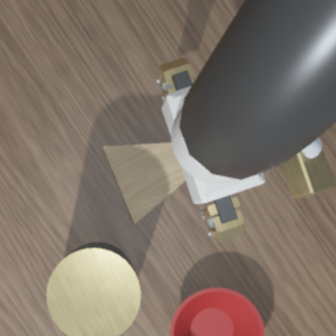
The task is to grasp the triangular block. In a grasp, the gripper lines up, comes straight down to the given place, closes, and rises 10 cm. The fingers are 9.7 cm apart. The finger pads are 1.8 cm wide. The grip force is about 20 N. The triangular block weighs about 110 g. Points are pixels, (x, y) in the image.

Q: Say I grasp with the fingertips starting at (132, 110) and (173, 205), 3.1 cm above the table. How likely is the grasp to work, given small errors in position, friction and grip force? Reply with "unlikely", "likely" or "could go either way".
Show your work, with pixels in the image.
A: Way in: clear.
The fingers overlap it by 1.0 cm from their tips.
Width at the pads: 5.5 cm
Once gripped, the pads press on it about 20° from head-on.
Weight: about 110 g
Center of mass: (155, 171), 0.2 cm horizontally from the middle of where it's gripped
The pads can hold that.
Answer: likely
